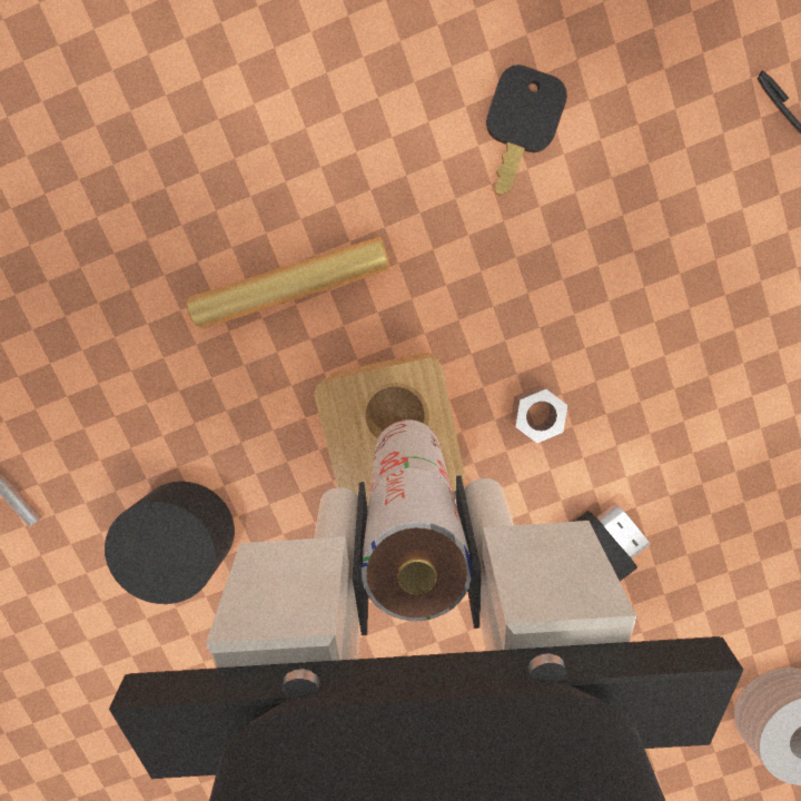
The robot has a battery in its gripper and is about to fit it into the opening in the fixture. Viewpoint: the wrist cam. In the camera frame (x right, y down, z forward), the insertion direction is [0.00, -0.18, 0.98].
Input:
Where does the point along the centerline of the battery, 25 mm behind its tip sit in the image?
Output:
(409, 480)
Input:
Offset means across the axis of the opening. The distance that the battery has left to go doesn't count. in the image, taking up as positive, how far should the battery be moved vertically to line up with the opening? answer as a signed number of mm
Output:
+6 mm
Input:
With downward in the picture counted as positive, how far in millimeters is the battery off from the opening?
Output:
+6 mm
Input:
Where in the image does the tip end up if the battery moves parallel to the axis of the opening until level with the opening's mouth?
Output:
(406, 432)
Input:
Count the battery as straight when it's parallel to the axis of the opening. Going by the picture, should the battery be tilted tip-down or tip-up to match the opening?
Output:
tip-down
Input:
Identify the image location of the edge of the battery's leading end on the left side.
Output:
(375, 450)
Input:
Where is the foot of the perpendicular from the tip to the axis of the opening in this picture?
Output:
(394, 432)
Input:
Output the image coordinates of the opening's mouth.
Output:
(394, 416)
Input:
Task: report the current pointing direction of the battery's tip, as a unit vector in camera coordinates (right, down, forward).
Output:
[-0.01, -0.23, 0.97]
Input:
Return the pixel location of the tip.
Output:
(407, 450)
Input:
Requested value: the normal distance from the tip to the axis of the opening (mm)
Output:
7
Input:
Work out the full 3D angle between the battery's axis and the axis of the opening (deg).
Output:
3
